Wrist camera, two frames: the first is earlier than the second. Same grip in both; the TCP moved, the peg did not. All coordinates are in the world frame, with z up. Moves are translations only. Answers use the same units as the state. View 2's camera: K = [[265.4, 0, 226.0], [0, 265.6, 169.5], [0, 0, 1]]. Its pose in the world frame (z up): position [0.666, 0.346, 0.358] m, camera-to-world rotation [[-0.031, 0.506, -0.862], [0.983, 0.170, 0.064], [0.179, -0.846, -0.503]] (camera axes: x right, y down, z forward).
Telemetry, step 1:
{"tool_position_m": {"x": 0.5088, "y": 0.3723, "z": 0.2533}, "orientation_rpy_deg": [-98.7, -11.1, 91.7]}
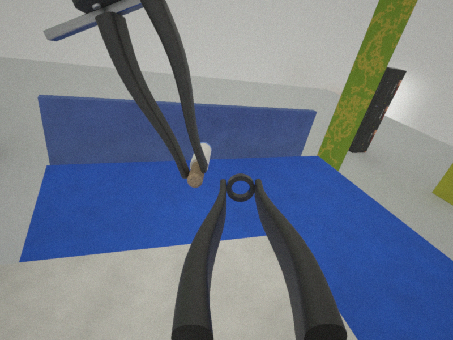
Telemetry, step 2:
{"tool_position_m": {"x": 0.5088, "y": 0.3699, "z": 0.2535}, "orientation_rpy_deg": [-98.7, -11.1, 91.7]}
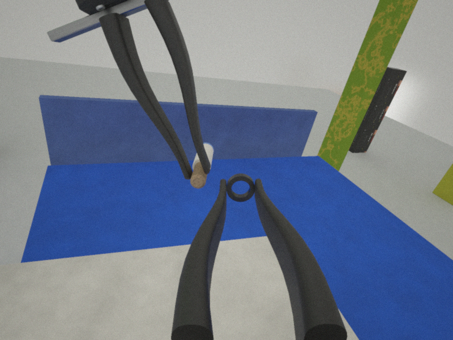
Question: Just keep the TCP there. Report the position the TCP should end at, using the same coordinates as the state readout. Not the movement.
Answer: {"x": 0.5088, "y": 0.3699, "z": 0.2535}
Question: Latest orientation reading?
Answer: [-98.7, -11.1, 91.7]
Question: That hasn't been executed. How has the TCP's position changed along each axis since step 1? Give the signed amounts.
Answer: {"x": 0.0000, "y": -0.0024, "z": 0.0002}
